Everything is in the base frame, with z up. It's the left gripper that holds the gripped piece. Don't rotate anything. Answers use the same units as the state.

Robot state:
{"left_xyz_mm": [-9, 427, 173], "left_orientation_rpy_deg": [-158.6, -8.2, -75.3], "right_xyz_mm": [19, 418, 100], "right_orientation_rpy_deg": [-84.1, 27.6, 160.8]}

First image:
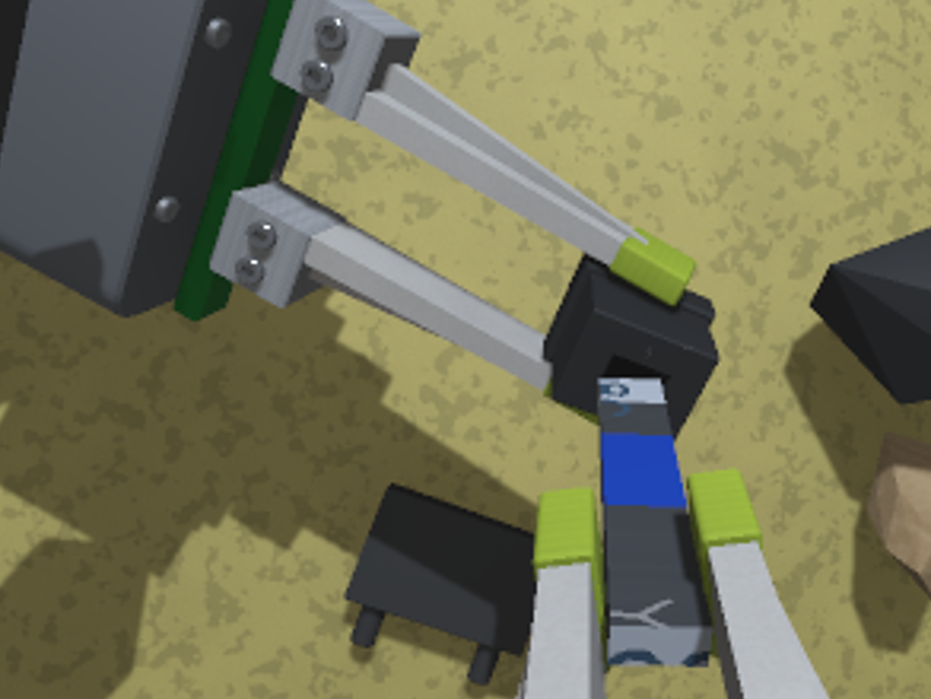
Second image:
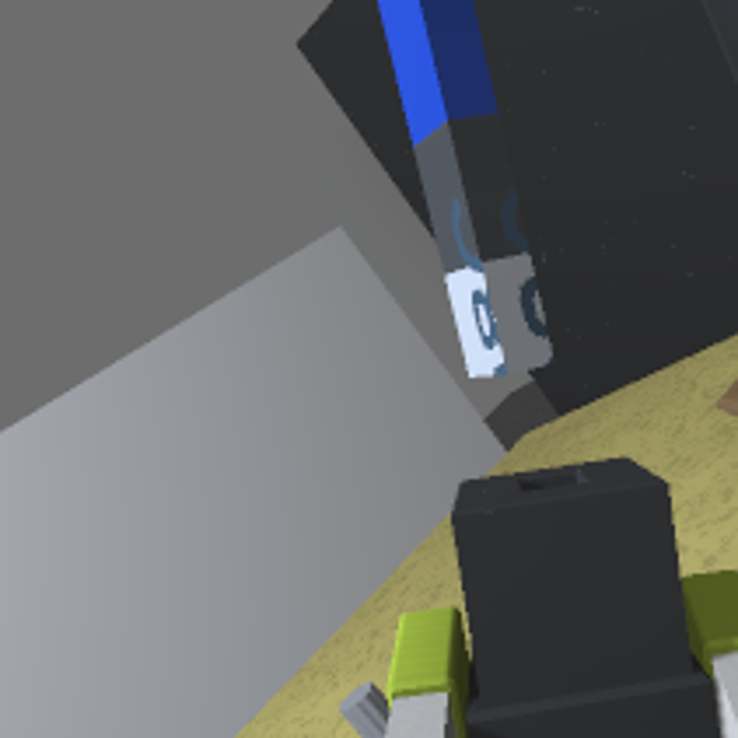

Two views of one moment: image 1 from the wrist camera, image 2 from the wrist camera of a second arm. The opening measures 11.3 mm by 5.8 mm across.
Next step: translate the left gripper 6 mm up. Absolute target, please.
[-9, 427, 179]
